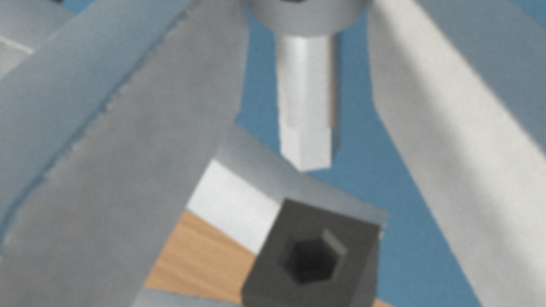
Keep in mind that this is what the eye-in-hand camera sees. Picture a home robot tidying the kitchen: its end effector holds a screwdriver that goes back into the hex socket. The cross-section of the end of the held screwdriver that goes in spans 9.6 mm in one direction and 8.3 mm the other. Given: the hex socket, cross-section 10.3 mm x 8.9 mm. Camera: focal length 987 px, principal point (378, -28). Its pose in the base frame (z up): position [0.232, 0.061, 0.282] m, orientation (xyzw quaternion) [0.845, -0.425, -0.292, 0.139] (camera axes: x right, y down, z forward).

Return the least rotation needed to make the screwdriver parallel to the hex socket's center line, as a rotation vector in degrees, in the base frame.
[0, 0, 0]

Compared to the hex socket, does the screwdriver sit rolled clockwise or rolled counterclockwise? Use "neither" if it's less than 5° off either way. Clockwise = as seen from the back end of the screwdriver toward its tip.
neither

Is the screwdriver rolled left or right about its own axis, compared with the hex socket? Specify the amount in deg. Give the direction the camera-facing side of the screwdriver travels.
0°

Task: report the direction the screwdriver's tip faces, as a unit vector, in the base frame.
[-0.90, -0.42, -0.14]

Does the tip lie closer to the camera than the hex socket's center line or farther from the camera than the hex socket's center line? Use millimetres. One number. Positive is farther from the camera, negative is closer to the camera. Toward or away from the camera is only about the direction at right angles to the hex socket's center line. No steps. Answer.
+0.1

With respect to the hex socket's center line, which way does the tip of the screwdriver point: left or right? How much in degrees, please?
0°
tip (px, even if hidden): (311, 150)
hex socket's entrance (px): (312, 256)
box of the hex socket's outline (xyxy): [285, 234, 339, 280]
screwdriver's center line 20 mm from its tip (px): (309, 63)
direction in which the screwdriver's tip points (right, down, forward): [-0.03, 0.76, 0.65]
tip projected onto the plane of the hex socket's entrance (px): (313, 256)
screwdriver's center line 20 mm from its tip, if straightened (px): (309, 63)
